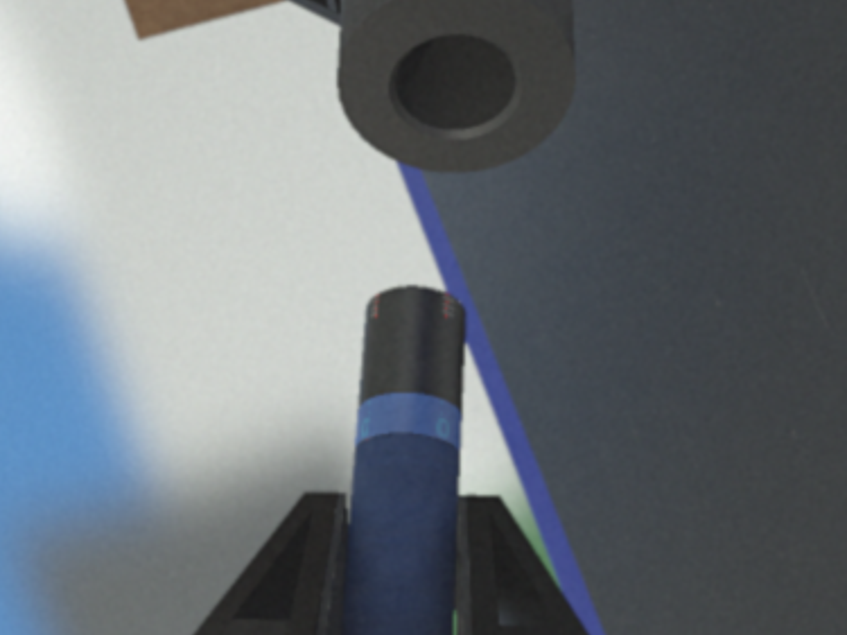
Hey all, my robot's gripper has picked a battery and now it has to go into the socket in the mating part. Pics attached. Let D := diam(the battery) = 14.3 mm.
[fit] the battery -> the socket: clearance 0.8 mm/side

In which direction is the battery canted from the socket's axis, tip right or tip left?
Right
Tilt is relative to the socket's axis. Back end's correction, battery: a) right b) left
a
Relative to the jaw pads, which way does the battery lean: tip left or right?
Right
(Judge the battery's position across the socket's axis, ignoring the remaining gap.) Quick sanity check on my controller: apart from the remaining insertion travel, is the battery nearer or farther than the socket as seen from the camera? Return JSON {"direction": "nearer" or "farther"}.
{"direction": "farther"}
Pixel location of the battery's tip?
(416, 312)
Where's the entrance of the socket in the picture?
(455, 90)
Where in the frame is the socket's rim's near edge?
(457, 39)
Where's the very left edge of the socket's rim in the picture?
(395, 90)
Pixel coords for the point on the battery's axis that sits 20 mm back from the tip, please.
(408, 443)
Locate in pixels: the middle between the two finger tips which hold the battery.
(402, 532)
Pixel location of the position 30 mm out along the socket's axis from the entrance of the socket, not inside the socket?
(453, 289)
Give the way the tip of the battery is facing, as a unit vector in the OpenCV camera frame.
[0.05, -0.95, 0.29]
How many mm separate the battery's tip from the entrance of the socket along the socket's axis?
23 mm
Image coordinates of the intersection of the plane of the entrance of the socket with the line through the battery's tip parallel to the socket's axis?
(419, 176)
